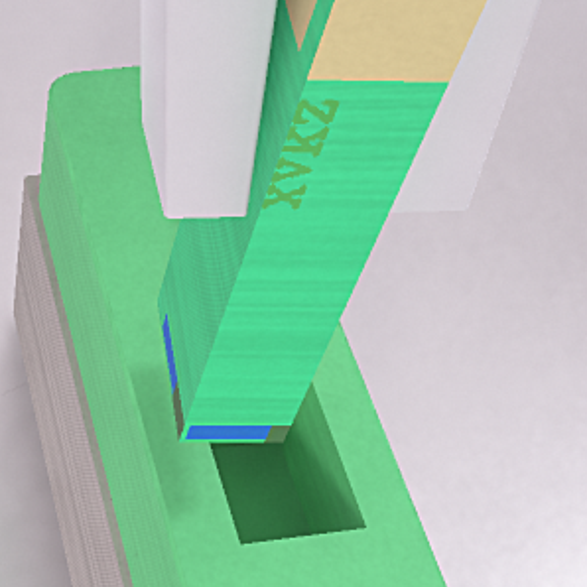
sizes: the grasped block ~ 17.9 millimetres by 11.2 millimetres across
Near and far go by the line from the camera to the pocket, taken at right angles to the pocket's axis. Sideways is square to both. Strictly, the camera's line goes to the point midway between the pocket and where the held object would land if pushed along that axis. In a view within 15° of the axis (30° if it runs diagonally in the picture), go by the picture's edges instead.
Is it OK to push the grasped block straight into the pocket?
No. Tilt the grasped block's rear end 3 degrees left, pivoting on its lower end. Turn it 7 degrees counterclockwise, as seen from its rear end. Shift the grasped block 9 mm right. Then push it straight in.
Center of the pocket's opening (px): [274, 450]
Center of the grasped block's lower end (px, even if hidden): [216, 372]
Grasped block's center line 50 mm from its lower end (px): [332, 56]
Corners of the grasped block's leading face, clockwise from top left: [163, 309], [247, 310], [273, 439], [183, 438]
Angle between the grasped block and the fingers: 13 degrees
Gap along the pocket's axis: 10 mm
